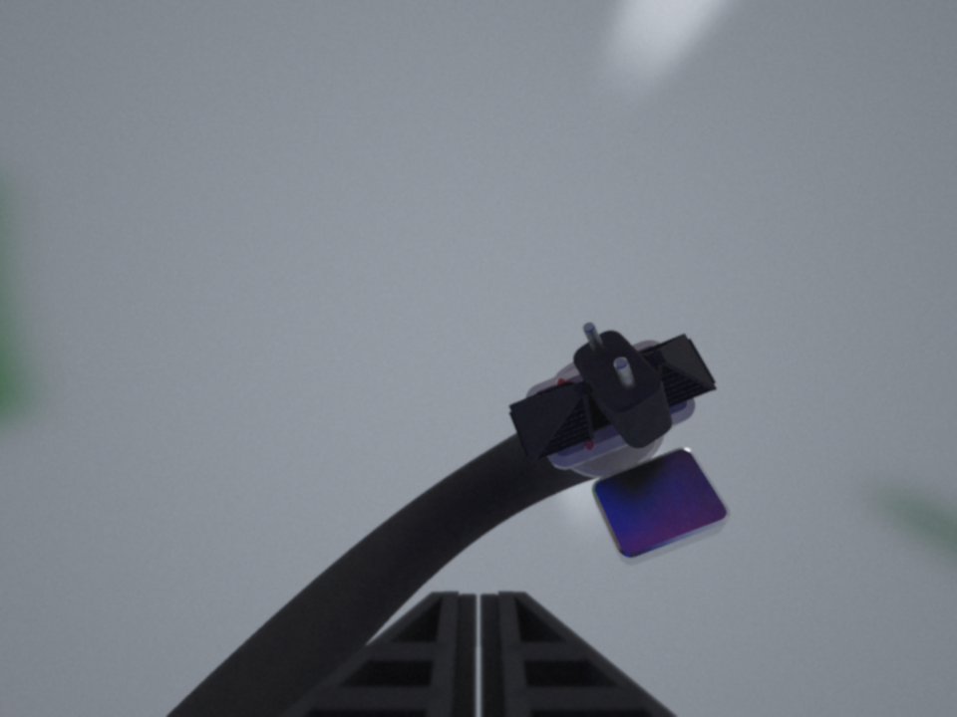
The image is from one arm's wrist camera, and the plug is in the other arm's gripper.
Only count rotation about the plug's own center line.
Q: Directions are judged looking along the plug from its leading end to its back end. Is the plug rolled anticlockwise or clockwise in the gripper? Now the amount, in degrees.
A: 9° anticlockwise
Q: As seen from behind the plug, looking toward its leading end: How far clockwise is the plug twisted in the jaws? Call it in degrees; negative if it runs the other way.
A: 9
